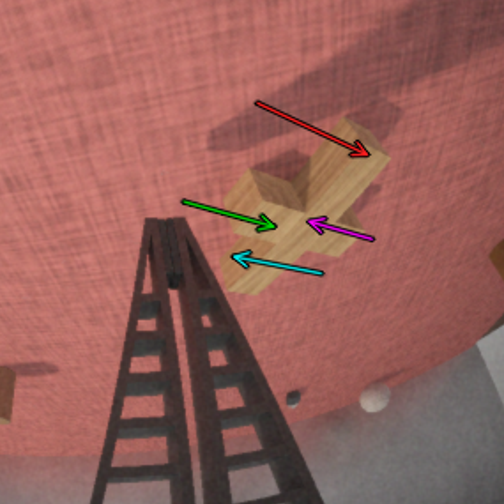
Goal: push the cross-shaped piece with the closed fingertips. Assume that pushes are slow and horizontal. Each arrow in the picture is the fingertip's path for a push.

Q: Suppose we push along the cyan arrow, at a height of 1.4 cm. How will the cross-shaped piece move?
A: It slides, and turns clockwise by about 40° (seen from above).
